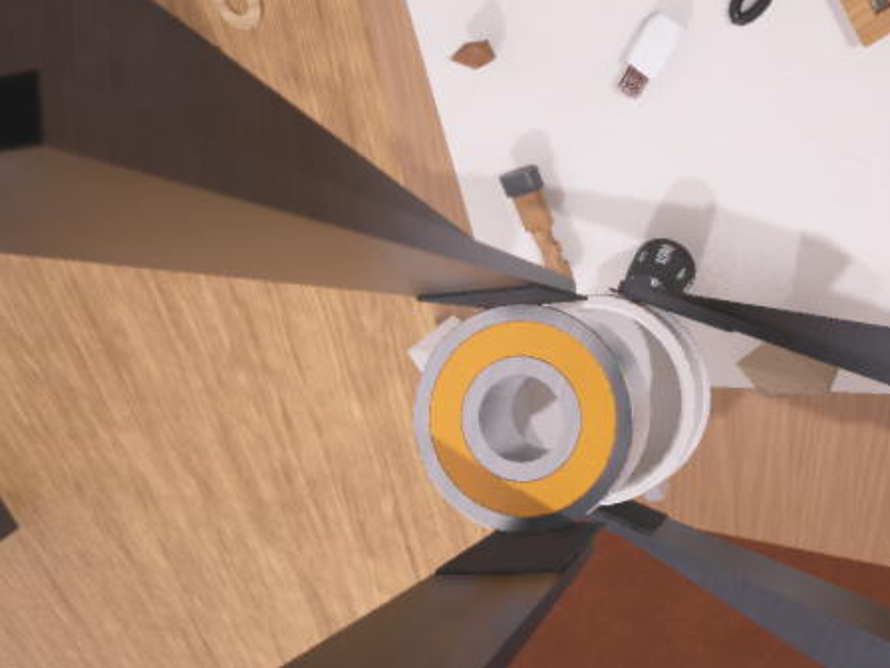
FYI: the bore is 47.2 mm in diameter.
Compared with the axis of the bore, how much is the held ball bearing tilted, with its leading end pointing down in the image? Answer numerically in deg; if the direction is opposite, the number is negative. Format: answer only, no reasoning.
0
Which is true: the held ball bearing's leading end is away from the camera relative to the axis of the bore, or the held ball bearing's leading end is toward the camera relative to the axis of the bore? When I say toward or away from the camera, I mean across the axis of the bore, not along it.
Away
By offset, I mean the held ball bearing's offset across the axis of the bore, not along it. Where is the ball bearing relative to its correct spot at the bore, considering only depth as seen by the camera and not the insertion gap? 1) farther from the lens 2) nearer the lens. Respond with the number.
1
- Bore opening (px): [590, 400]
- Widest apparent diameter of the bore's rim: 184 px
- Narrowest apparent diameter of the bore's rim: 176 px
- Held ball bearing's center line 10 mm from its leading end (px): [534, 414]
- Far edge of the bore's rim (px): [506, 424]
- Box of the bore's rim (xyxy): [503, 308, 681, 491]
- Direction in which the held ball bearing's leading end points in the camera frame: [0.19, 0.00, 0.98]
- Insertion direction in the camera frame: [0.19, 0.00, 0.98]
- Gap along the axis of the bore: 25.5 mm
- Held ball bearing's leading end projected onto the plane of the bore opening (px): [579, 401]
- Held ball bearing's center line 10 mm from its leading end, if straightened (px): [534, 414]
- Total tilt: 0°
